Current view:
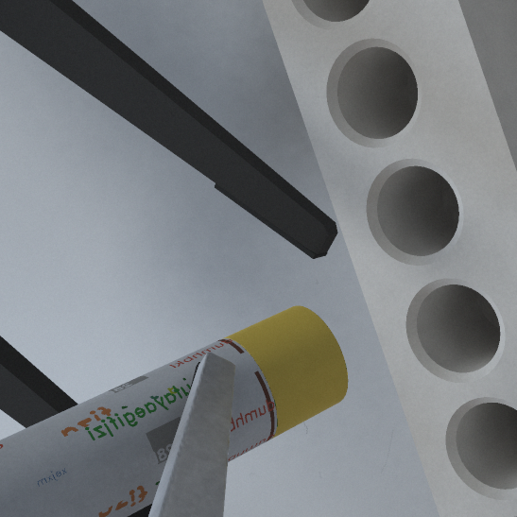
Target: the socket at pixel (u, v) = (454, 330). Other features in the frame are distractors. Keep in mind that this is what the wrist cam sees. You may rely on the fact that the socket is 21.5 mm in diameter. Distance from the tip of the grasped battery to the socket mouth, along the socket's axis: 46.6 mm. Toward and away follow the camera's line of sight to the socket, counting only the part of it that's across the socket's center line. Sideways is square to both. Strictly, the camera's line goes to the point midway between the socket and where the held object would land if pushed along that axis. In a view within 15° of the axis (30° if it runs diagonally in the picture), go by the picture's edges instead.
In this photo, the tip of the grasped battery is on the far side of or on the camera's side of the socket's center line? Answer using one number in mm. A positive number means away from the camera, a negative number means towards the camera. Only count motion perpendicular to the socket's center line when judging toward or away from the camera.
+4.8
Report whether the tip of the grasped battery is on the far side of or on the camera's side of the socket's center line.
Far side
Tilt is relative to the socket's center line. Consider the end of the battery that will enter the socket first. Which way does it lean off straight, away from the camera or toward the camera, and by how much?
Toward the camera, 27°
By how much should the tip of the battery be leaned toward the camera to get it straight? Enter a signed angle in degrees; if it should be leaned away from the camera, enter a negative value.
-27°
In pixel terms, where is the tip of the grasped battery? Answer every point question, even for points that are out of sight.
(316, 354)
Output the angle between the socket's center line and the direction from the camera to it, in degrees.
28 deg
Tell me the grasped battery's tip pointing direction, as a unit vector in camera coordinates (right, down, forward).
[0.77, -0.34, 0.55]
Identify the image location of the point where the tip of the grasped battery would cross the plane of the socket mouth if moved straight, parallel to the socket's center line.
(418, 302)
